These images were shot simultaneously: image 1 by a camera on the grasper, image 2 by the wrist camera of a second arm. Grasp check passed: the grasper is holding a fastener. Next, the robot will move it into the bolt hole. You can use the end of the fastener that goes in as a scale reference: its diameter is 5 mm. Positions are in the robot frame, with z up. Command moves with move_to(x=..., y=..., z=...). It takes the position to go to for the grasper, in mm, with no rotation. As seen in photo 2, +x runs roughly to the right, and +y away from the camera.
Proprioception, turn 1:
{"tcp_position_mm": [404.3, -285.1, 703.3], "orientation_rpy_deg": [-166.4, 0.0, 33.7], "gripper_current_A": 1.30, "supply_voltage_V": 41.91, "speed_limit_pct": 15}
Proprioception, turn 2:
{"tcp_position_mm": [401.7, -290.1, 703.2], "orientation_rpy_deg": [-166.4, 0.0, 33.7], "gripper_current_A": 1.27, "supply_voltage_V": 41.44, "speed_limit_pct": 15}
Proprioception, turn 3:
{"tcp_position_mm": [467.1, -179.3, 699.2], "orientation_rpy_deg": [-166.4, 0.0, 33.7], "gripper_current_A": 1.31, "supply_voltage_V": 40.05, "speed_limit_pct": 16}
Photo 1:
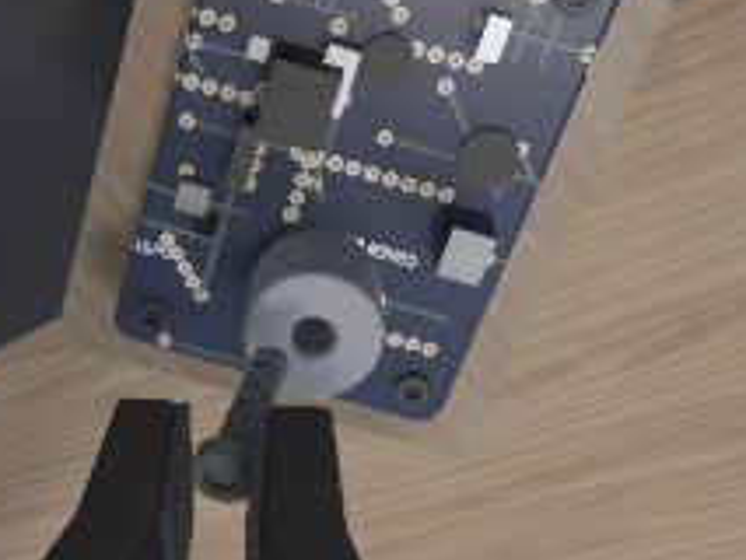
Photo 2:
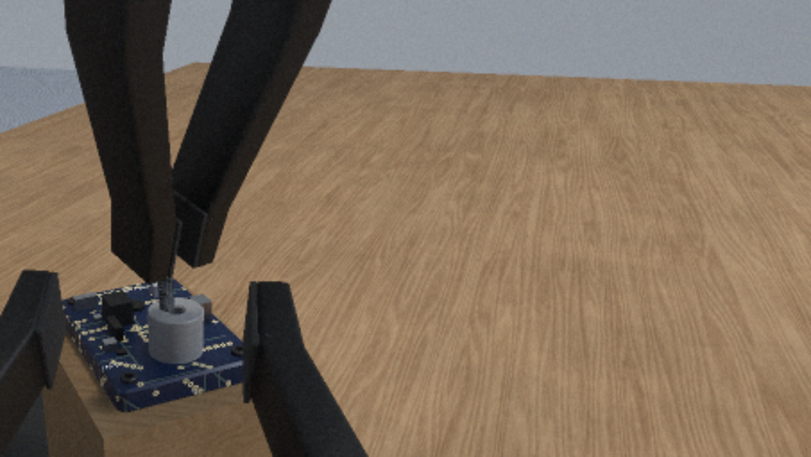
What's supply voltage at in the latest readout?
40.05 V
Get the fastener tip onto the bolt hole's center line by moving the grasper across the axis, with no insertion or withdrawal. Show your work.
Now at [467.1, -179.3, 699.2]
Move by [3.2, 4.2, 0.0]
x: 467.1 + 3.2 = 470.3
y: -179.3 + 4.2 = -175.1
z: 699.2 + 0.0 = 699.2
=> move_to(x=470.3, y=-175.1, z=699.2)
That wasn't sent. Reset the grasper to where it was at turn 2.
move_to(x=401.7, y=-290.1, z=703.2)
